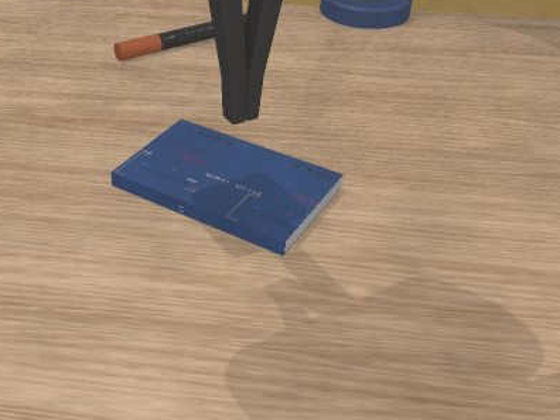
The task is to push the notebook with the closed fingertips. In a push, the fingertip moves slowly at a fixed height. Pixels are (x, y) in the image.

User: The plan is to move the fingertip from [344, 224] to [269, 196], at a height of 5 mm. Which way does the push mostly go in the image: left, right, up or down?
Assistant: left

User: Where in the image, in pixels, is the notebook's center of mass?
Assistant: [226, 179]

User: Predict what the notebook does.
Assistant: It slides along with almost no turn.
